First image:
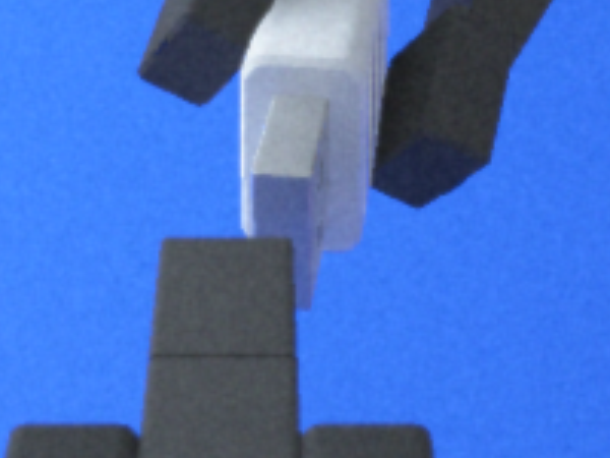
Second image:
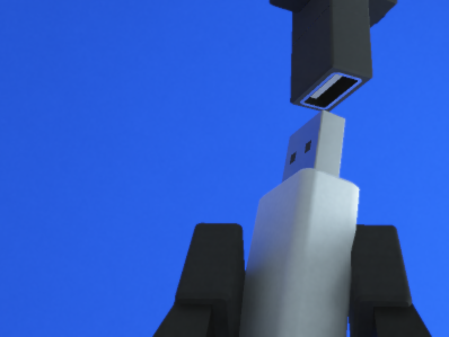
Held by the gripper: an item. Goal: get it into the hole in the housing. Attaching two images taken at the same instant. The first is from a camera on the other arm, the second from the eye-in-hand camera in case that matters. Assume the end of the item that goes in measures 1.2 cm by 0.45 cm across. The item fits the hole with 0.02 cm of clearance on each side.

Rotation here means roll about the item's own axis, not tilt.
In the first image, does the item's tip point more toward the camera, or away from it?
Toward
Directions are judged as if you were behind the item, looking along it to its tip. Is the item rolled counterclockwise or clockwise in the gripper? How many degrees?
Clockwise, 29°
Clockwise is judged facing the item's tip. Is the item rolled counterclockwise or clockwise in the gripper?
Counterclockwise
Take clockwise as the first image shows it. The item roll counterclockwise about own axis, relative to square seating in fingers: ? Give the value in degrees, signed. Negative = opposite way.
29
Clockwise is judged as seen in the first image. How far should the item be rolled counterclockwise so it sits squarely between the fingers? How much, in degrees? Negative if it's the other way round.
-29
